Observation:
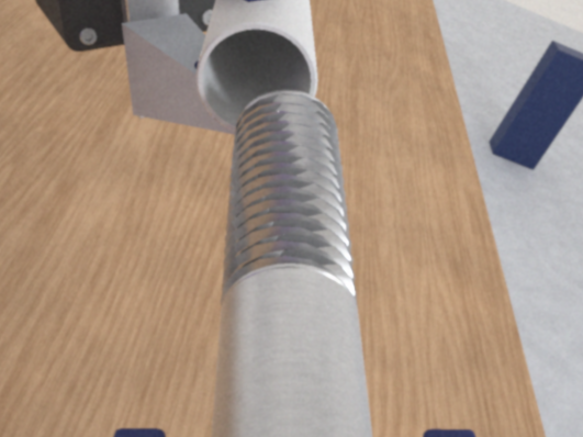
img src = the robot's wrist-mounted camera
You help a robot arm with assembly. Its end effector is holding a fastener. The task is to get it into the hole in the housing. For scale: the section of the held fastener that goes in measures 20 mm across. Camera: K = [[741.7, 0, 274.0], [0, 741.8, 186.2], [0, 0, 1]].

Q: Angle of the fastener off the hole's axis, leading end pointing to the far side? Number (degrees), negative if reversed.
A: -8
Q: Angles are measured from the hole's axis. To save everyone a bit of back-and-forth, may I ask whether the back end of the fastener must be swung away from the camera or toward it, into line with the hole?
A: Toward
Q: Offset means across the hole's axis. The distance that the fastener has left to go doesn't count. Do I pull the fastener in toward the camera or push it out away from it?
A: Pull it in toward the camera, 9 mm.
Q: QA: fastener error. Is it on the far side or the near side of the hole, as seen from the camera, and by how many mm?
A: Far side, 9 mm
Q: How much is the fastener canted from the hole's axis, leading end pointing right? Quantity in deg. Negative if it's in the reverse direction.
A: -1
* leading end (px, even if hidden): (285,131)
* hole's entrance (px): (256,82)
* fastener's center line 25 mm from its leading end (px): (287,216)
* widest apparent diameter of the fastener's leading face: 94 px
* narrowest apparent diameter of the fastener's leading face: 78 px
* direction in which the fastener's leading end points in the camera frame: [0.00, -0.62, 0.79]
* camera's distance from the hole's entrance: 14.1 cm
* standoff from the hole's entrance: 3 mm
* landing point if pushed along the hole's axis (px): (285,125)
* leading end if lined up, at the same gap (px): (256,87)
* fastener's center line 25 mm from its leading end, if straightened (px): (285,198)
